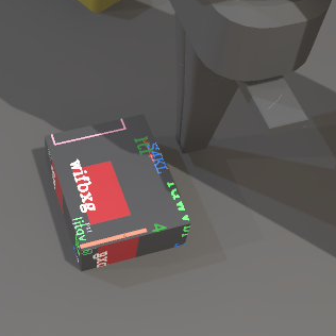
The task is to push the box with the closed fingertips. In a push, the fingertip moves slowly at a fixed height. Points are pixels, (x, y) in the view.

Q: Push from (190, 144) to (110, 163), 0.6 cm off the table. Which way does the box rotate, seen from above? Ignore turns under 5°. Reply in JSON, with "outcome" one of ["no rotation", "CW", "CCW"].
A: {"outcome": "CCW"}
